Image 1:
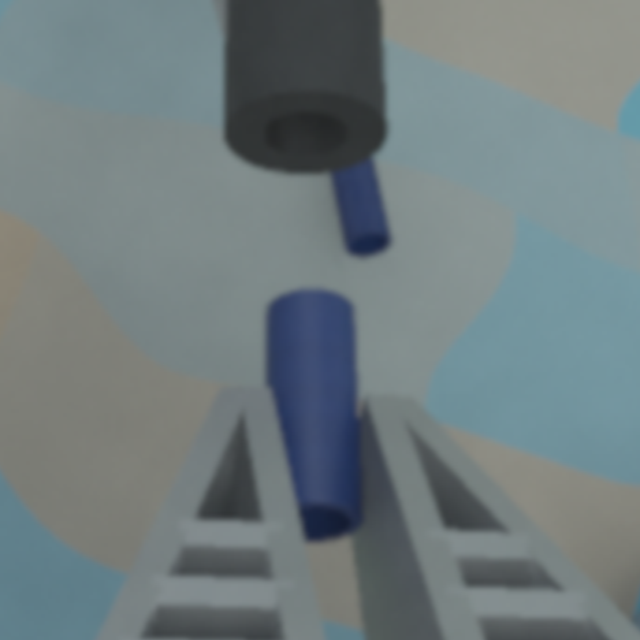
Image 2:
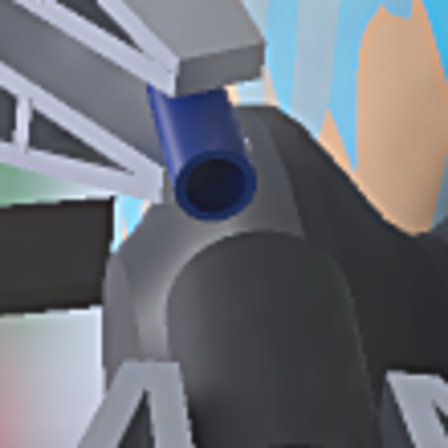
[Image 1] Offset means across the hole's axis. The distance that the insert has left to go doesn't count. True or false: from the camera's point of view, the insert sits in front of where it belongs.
True
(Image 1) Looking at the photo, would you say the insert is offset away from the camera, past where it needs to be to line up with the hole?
No
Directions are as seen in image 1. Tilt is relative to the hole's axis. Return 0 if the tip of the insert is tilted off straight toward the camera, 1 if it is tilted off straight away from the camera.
1
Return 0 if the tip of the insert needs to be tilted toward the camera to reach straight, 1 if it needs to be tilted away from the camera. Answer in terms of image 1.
0
